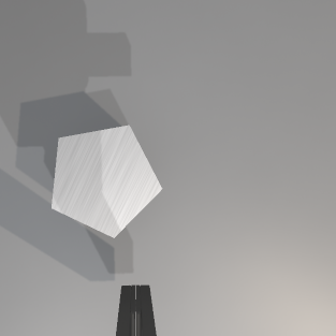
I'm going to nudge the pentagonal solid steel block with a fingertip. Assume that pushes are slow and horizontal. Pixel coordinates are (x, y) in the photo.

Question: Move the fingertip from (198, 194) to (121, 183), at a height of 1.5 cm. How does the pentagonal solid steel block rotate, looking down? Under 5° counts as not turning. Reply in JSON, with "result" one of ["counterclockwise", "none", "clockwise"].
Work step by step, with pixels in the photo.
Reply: In the photo, it goes mostly left.
The center of mass is at (106, 179).
The push's line passes through the center of mass.
Pushing left, through the center of mass, slides it with almost no turn.
Answer: {"result": "none"}
